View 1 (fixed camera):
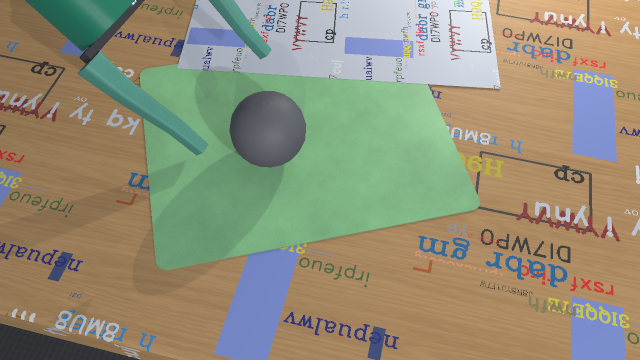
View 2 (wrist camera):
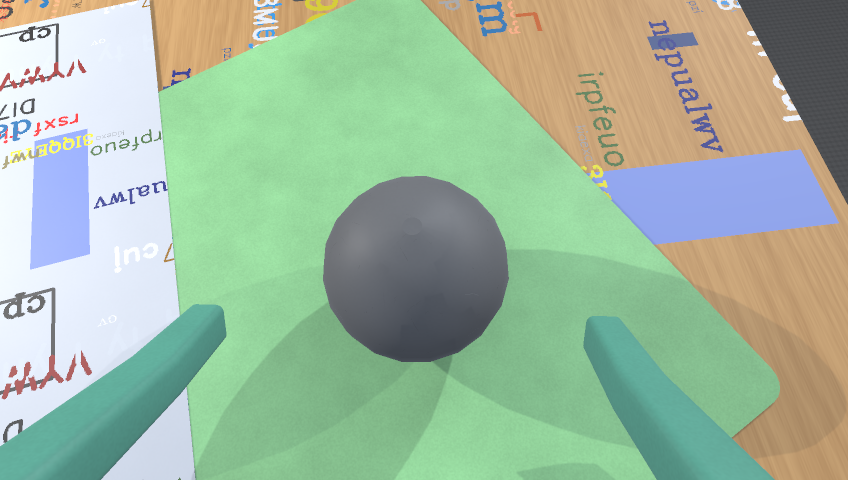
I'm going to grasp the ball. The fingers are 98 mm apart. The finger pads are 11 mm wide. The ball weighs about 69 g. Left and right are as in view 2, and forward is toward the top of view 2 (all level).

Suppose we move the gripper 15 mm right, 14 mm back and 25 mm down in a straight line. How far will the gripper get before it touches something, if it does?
All the way
